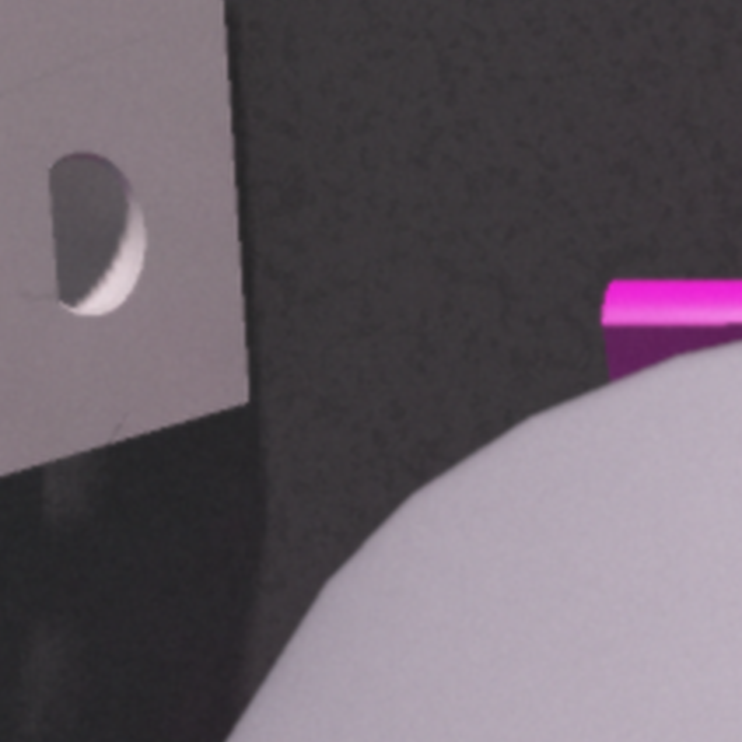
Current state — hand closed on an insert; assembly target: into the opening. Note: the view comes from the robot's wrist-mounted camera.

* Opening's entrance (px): x=90, y=234
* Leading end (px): x=615, y=348
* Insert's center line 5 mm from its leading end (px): x=681, y=348
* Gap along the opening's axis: 3.48 cm
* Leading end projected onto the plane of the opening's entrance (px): x=166, y=348
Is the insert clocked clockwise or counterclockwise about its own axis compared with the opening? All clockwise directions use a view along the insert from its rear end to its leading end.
Counterclockwise
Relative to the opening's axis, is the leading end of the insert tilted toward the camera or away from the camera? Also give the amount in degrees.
Toward, 7°
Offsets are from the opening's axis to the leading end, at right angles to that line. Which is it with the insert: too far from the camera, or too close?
Too far from the camera, 8.2 mm.
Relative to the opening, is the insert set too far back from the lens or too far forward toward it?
Too far back from the lens, 8.2 mm.
